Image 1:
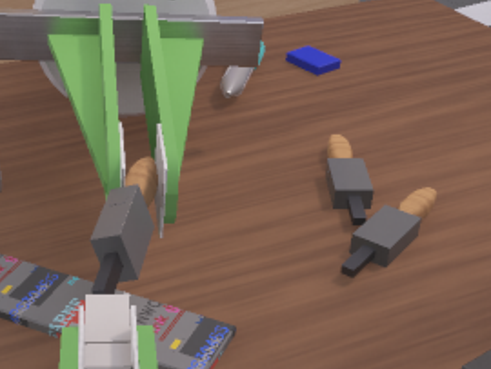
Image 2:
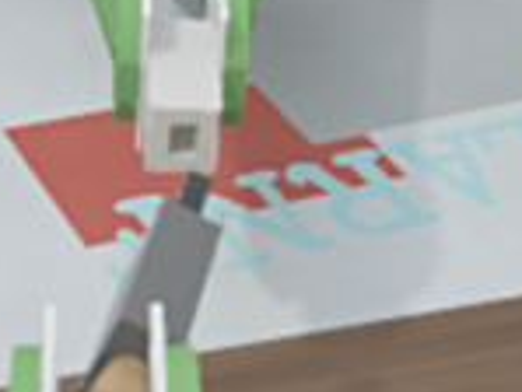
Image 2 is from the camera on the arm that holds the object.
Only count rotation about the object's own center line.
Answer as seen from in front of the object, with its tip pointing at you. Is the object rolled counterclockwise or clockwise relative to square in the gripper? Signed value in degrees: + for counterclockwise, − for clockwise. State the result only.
22
